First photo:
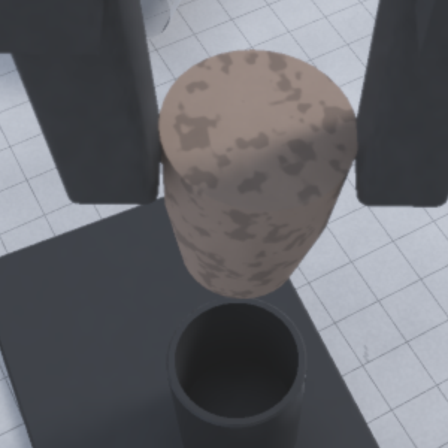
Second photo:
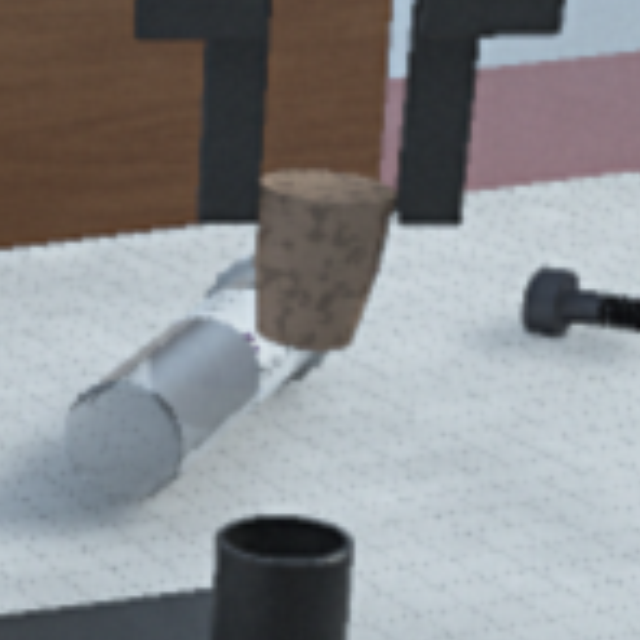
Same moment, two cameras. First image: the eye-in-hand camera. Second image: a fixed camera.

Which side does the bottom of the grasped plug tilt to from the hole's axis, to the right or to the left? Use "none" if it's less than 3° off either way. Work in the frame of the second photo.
Left
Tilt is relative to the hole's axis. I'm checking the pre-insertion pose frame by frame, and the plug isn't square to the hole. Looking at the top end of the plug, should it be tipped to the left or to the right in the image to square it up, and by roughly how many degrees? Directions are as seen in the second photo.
To the left, about 5°
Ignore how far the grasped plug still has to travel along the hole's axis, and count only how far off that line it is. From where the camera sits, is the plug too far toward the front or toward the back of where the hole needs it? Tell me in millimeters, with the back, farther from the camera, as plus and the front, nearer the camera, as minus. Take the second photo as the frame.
+0.9 mm
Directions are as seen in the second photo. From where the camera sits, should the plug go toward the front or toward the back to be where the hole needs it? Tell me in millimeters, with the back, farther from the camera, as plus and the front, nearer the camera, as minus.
-0.9 mm
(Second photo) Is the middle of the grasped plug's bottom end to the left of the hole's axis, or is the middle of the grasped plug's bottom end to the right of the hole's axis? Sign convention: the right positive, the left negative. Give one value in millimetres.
1.0
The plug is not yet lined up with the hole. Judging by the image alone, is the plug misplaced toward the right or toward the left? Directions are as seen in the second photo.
Toward the right
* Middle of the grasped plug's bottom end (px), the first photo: [240, 245]
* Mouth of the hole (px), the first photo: [236, 358]
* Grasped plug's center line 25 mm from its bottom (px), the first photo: [258, 133]
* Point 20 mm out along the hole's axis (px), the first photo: [234, 306]
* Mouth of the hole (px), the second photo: [284, 537]
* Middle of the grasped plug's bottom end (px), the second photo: [303, 336]
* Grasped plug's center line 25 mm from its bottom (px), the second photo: [327, 194]
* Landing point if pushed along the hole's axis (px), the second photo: [290, 536]
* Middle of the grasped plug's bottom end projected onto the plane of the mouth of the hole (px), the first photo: [242, 353]
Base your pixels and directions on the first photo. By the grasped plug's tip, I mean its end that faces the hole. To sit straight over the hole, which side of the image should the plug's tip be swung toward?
Right
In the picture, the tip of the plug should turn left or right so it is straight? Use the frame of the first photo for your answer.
right
